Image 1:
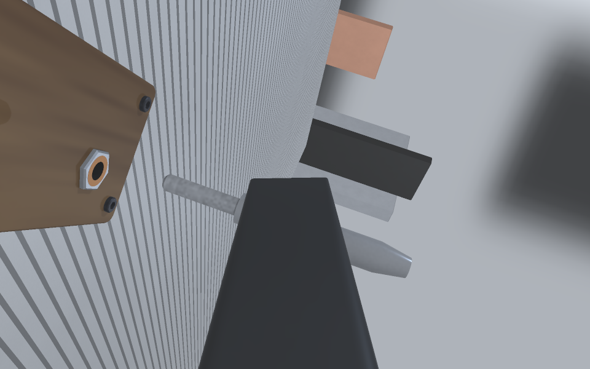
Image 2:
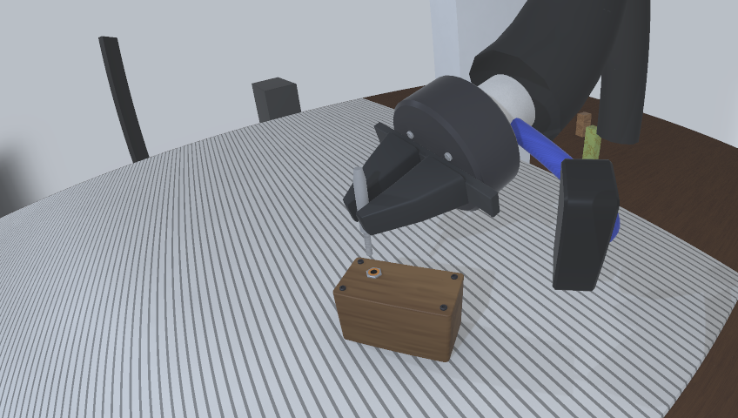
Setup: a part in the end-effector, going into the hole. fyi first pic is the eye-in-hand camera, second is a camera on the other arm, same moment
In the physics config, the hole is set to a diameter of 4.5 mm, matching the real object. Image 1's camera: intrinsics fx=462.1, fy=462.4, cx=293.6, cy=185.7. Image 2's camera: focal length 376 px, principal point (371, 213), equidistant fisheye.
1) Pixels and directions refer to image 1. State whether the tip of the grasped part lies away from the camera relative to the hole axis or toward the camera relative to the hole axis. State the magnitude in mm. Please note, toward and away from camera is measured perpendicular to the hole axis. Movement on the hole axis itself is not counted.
toward, 0.5 mm
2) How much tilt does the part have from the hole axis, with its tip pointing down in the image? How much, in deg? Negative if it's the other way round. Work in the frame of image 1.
0.0
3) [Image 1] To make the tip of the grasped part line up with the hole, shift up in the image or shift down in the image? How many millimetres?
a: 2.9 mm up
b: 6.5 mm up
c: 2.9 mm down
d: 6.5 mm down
c
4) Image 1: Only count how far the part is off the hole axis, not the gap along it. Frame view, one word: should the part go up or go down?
down
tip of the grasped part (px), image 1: (165, 181)
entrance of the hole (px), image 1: (97, 171)
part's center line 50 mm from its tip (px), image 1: (377, 256)
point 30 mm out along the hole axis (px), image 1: (219, 214)
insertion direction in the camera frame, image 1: [-0.94, -0.33, 0.09]
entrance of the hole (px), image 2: (373, 271)
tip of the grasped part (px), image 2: (369, 254)
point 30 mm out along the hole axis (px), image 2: (368, 232)
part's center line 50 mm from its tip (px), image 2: (359, 180)
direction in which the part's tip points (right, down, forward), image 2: [0.11, 0.86, 0.50]
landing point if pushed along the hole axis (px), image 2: (372, 274)
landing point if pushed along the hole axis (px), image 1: (101, 158)
